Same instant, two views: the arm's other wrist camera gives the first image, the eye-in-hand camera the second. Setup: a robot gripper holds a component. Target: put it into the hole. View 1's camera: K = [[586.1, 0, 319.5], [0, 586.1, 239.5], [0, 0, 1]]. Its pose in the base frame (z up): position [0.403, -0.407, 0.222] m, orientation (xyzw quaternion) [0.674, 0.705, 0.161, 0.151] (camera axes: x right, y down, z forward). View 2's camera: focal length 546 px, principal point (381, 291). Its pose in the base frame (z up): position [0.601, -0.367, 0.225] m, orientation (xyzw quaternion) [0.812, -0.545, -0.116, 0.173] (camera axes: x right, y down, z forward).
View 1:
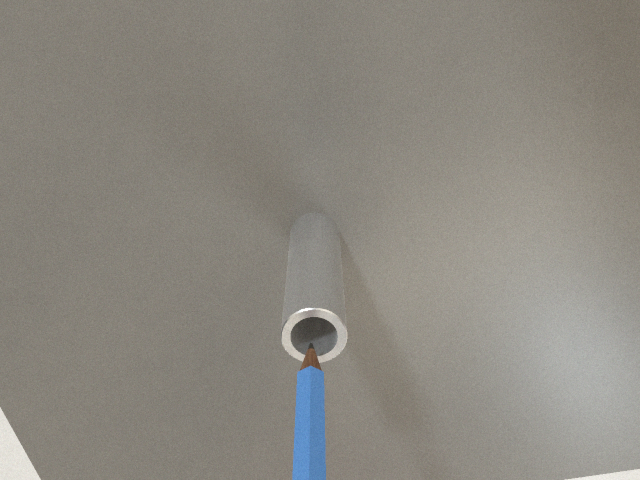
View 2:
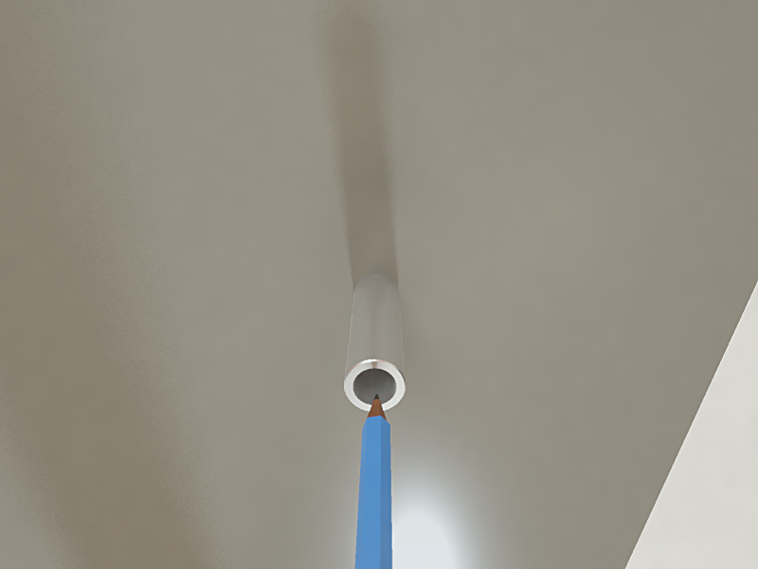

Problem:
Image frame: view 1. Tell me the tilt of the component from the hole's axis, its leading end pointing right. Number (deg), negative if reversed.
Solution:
0
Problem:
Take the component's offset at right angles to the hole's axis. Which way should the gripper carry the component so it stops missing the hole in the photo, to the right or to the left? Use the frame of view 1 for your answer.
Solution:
It should carry it to the right.
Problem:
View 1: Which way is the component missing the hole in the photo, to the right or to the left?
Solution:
It's missing it to the left.
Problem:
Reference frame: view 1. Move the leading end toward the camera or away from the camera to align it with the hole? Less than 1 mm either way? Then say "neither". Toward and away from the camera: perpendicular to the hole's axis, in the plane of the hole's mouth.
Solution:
neither
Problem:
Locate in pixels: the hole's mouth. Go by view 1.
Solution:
(314, 337)
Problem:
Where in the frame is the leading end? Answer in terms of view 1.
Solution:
(311, 343)
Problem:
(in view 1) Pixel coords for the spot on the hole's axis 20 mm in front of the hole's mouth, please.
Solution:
(313, 379)
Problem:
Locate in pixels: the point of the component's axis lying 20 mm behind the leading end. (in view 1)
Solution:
(310, 387)
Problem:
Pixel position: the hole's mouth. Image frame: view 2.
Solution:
(374, 387)
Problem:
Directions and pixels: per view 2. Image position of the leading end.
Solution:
(376, 395)
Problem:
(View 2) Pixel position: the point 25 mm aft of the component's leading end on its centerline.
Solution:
(375, 446)
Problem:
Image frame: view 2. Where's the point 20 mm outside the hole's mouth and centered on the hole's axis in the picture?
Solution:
(373, 425)
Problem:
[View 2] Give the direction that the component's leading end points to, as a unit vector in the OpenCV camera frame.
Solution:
[0.00, -0.41, 0.91]
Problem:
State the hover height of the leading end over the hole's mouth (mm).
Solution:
3.8
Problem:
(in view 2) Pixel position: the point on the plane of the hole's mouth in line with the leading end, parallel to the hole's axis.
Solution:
(376, 388)
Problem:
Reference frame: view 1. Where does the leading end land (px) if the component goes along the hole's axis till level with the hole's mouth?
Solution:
(311, 336)
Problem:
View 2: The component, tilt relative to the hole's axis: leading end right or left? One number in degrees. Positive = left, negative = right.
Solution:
0
